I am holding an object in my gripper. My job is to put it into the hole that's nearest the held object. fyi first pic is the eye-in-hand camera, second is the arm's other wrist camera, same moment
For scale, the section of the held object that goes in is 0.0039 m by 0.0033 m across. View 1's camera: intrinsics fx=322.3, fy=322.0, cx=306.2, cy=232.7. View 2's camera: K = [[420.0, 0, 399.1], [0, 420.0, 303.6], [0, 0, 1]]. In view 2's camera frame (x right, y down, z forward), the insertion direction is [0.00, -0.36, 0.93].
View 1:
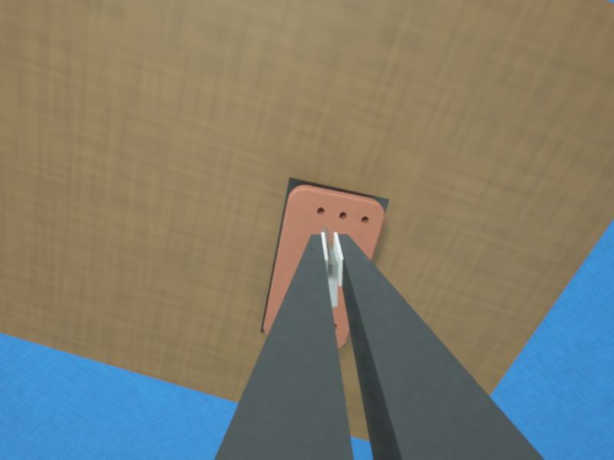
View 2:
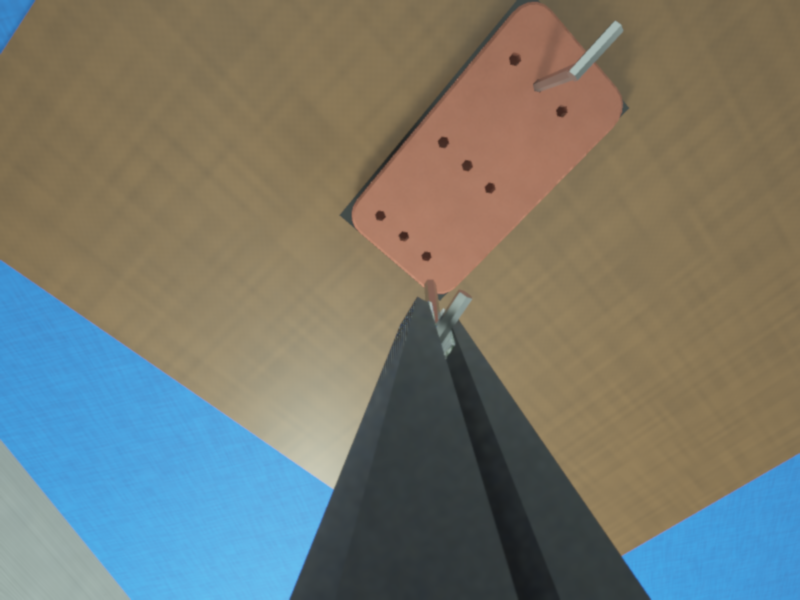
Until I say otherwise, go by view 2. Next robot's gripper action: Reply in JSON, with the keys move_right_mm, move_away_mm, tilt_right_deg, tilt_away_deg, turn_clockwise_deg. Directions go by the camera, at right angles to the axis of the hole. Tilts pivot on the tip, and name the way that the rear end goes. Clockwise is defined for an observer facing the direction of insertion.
{"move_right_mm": 0.9, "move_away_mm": -0.7, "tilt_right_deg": 2, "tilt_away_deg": -1, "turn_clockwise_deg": 12}
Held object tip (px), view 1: [324, 230]
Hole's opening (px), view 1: [320, 211]
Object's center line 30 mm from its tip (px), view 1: [330, 258]
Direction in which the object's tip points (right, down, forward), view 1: [-0.01, -0.32, 0.95]
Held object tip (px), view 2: [430, 283]
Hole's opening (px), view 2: [426, 256]
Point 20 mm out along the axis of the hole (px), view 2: [430, 271]
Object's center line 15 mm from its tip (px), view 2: [431, 301]
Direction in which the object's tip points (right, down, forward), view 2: [0.03, -0.39, 0.92]
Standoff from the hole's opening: 31 mm
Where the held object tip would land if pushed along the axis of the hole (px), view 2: [424, 258]
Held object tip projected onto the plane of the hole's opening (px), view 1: [321, 209]
